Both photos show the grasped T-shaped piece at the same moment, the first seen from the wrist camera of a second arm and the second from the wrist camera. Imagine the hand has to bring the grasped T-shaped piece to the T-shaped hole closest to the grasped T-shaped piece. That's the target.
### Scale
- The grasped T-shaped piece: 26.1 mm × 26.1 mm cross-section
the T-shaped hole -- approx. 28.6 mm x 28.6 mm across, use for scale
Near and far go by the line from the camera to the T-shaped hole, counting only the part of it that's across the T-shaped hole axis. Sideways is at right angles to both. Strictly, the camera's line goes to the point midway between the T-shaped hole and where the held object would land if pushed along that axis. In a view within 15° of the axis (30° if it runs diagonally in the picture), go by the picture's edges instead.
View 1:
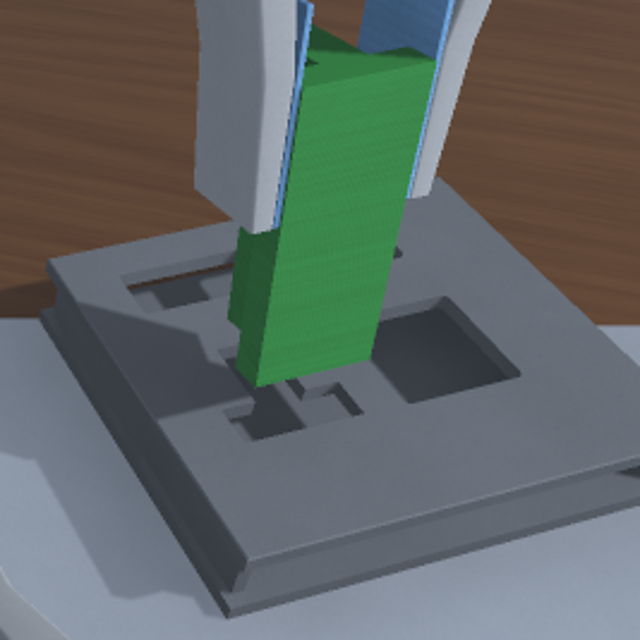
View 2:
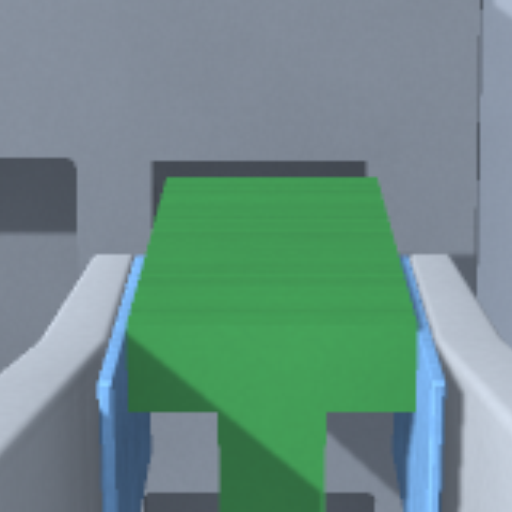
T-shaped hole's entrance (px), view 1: (272, 384)
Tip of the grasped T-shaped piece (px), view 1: (279, 342)
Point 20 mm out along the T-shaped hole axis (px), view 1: (295, 312)
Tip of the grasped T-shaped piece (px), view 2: (272, 278)
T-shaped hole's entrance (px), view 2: (259, 269)
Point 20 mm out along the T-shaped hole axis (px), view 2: (256, 286)
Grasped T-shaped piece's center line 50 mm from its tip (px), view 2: (272, 421)
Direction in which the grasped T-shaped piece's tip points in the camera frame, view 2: [0.00, -0.31, 0.95]
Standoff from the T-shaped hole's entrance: 12.6 mm
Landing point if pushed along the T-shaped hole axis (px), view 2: (273, 268)
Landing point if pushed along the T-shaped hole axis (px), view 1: (264, 387)
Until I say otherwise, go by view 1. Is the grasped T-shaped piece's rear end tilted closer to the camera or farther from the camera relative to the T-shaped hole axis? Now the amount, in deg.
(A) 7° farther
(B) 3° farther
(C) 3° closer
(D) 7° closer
A
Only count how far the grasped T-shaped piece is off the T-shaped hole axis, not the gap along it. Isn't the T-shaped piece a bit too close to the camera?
Yes
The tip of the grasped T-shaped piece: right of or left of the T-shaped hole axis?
Left
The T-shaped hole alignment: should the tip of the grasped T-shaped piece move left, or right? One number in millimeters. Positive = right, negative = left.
+1.3
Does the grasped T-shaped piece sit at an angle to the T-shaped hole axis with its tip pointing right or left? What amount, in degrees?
Right, 7°
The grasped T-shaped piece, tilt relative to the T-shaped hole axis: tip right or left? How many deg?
Right, 7°
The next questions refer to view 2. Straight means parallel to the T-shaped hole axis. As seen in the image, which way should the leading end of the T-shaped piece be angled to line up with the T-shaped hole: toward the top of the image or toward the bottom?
bottom
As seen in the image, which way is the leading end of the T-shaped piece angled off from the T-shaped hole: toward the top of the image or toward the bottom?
top
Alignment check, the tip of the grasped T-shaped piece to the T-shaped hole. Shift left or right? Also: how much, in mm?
Left, 1.8 mm
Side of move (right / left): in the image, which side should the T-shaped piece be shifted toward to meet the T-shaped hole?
Left
